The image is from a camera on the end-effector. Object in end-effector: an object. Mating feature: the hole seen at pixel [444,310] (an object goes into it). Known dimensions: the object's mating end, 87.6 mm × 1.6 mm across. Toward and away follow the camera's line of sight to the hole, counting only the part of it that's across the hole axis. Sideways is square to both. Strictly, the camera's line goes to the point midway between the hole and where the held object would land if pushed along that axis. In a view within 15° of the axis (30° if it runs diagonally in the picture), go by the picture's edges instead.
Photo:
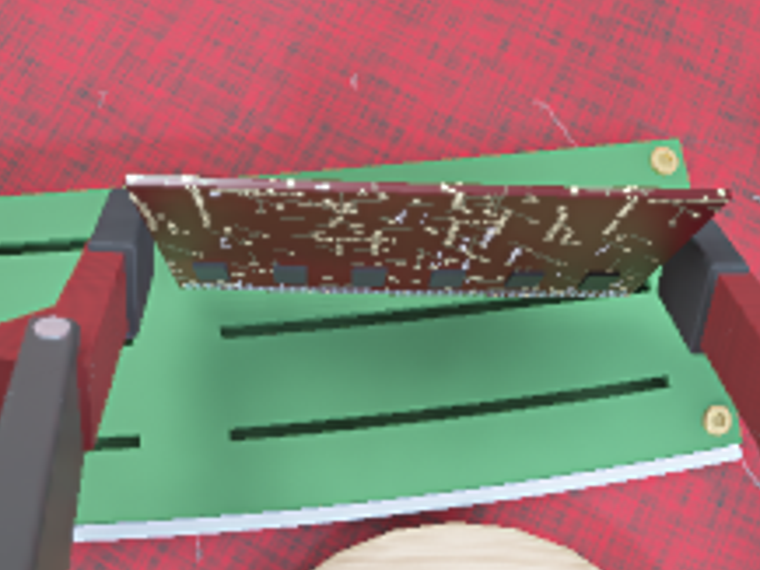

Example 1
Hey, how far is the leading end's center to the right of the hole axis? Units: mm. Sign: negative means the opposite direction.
-8.3

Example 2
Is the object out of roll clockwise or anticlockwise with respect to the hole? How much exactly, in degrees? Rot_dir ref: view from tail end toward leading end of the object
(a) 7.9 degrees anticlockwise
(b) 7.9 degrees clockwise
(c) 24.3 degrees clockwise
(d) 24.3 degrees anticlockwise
b

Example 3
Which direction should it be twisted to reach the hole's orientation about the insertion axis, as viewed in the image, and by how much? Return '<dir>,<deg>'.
counterclockwise,7.9

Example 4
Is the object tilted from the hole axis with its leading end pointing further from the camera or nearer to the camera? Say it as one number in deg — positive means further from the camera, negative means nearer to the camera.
1.3

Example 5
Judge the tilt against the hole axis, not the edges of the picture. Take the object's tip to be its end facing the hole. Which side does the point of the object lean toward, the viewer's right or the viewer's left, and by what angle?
The viewer's right, 2.0°

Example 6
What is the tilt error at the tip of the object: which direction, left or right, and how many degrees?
Right, 2.0°

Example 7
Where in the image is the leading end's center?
[406, 291]

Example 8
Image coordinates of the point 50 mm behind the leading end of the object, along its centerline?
[430, 207]

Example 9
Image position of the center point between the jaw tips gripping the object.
[416, 246]

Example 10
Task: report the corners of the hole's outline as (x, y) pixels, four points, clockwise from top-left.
[226, 324], [644, 279], [646, 291], [227, 337]

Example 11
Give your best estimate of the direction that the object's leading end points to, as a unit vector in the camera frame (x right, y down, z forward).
[0.00, 0.39, 0.92]

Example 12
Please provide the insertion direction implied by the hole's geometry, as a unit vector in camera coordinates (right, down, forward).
[-0.04, 0.40, 0.92]

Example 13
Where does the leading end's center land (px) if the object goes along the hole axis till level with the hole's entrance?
[402, 300]

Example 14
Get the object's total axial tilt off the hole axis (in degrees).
2.4 degrees
